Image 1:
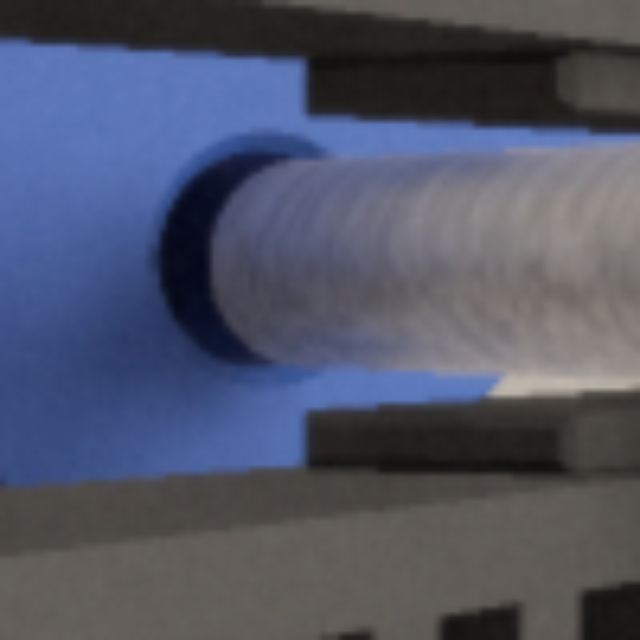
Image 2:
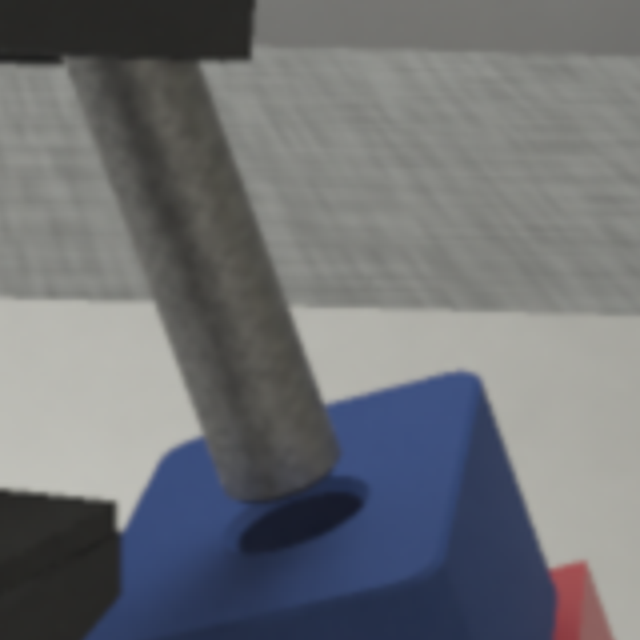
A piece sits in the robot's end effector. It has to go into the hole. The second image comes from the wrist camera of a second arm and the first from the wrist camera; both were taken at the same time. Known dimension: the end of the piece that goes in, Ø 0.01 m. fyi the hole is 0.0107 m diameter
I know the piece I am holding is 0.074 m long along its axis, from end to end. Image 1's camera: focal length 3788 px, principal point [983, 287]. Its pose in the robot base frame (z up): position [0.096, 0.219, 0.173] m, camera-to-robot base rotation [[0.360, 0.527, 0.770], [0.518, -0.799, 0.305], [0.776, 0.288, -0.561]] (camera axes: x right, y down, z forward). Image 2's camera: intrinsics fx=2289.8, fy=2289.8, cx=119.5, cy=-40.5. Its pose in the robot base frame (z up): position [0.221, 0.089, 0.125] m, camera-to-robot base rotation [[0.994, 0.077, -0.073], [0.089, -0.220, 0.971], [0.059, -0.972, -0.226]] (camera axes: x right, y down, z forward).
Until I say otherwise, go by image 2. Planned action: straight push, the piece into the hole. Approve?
Yes. It's lined up and straight, so push it straight in.

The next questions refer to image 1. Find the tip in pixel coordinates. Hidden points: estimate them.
[298, 263]

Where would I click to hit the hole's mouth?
[268, 259]

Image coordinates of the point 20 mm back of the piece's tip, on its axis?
[502, 262]

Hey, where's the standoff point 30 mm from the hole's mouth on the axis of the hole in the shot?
[579, 258]

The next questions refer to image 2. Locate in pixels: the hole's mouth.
[296, 513]

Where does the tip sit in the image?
[285, 478]

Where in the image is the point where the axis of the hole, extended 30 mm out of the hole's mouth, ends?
[168, 168]

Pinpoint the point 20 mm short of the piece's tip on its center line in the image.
[201, 249]

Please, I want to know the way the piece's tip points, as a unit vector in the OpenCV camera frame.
[0.34, 0.93, 0.12]

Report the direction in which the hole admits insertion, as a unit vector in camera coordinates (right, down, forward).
[0.34, 0.93, 0.12]

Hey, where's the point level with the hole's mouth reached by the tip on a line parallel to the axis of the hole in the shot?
[298, 513]

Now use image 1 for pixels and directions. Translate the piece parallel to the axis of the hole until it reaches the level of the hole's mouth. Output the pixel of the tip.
[270, 263]
